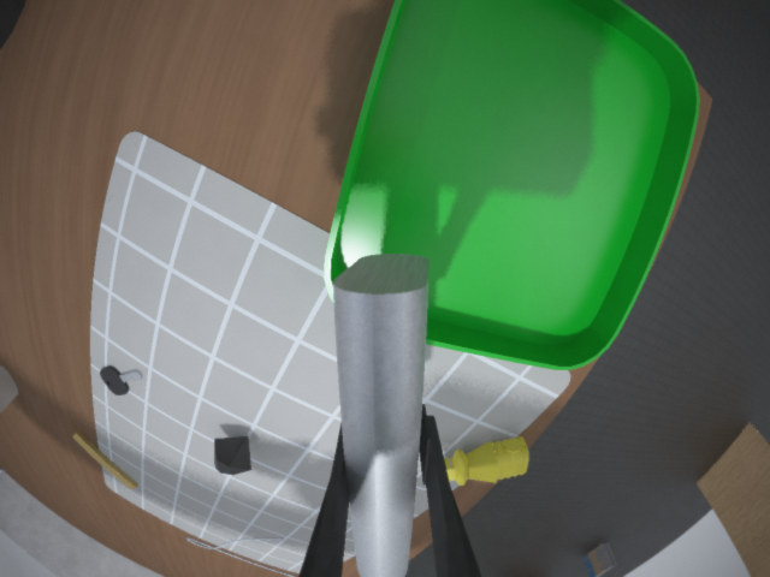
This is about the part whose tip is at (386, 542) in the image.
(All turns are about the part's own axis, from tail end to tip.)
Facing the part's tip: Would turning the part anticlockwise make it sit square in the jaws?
No
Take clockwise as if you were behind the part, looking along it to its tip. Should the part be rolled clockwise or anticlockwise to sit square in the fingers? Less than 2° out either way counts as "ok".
Anticlockwise
